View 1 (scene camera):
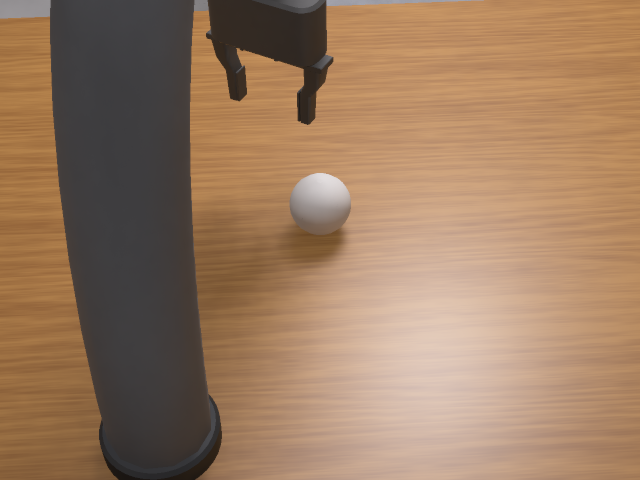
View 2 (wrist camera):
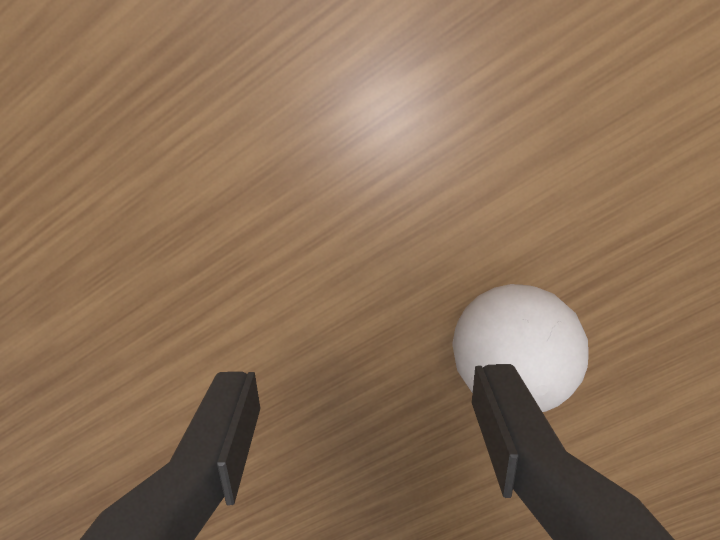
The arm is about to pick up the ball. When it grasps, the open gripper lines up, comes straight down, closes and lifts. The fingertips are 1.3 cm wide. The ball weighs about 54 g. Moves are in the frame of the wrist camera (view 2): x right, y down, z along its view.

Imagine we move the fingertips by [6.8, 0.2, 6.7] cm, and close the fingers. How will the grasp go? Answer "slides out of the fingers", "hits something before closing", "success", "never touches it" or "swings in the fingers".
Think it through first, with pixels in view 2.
Open fingertips: [449, 354] and [590, 350]
Their height above the table: 3.1 cm
Way in: clear.
The fingers overlap it by 2.5 cm from their tips.
Width at the pads: 5.4 cm
Once gripped, the pads press on it about 10° from head-on.
Weight: about 54 g
Center of mass: [517, 347], 0.1 cm horizontally from the middle of where it's gripped
The pads can hold that.
Answer: success
